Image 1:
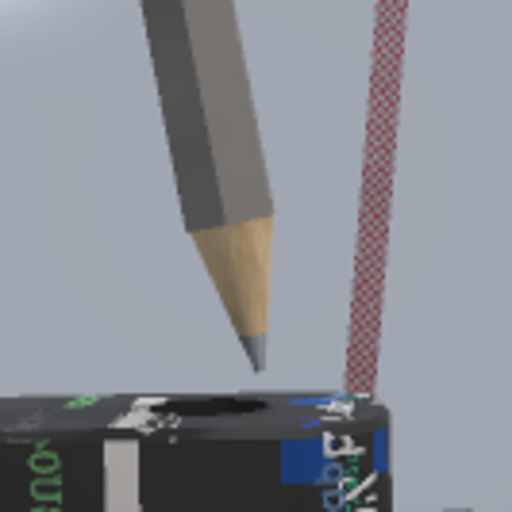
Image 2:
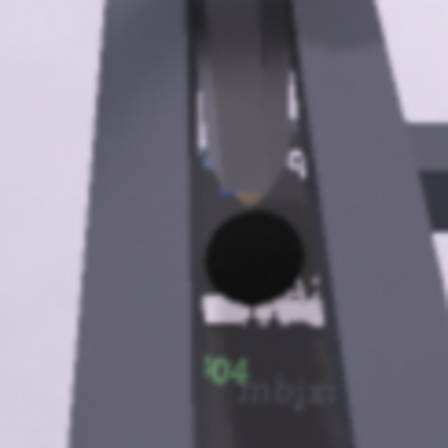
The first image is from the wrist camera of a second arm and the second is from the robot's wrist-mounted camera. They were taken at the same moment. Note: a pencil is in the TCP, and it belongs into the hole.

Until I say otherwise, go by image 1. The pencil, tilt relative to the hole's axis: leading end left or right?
right
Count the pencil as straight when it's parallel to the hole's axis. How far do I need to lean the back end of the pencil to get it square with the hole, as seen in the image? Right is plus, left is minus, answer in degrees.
9°
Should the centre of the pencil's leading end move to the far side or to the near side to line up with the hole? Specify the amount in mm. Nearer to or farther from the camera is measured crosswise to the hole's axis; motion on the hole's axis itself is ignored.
0.2 mm to the near side
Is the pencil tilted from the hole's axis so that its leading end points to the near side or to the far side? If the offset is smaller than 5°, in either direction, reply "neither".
neither
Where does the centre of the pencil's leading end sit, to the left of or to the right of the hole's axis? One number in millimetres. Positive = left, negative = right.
-4.6
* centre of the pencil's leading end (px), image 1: (260, 370)
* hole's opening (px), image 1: (208, 406)
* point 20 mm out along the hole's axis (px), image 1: (202, 182)
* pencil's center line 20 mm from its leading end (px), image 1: (217, 151)
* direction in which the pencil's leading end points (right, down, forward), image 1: [0.19, 0.98, 0.02]
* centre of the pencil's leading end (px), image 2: (251, 202)
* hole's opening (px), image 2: (254, 257)
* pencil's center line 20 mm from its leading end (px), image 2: (246, 130)
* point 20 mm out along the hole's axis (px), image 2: (246, 157)
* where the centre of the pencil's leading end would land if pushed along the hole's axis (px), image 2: (252, 217)
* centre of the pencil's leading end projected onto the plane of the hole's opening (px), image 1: (260, 405)
